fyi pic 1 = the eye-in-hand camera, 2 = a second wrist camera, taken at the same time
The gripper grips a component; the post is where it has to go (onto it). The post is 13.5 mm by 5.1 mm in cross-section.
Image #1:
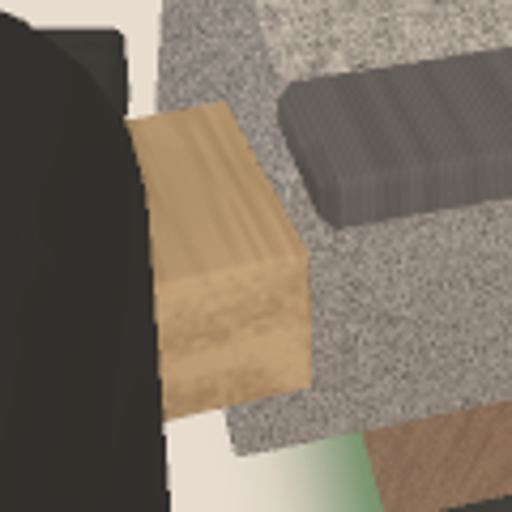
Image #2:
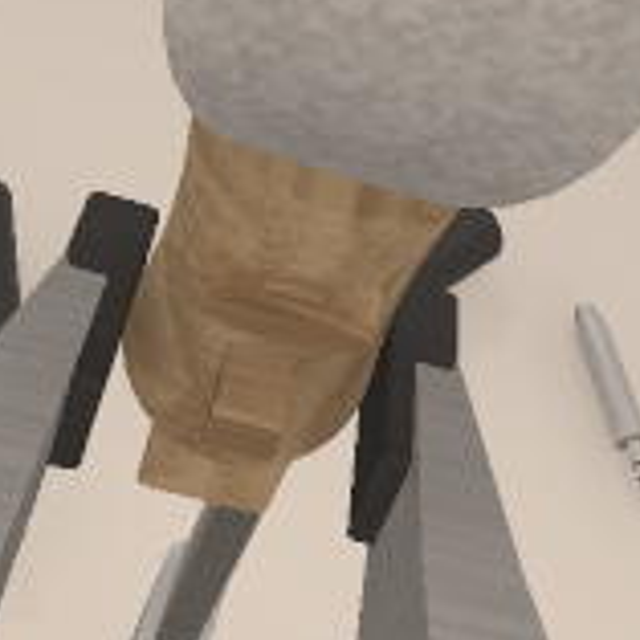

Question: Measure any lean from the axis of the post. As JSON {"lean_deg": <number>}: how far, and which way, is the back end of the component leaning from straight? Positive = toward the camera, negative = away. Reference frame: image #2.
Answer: {"lean_deg": 2.6}

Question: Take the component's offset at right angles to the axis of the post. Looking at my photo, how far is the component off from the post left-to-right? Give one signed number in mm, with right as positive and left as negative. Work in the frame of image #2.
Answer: -5.1 mm

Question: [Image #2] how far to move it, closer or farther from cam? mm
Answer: farther, 2.9 mm

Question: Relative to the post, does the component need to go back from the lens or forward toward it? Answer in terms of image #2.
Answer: Back from the lens, 2.9 mm.

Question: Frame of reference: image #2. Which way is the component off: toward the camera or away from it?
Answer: Toward the camera, 2.9 mm.

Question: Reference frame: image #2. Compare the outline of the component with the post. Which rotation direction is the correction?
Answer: Clockwise

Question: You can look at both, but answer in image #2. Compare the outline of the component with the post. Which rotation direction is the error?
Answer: Counterclockwise

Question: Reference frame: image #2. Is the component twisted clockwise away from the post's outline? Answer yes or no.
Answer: No
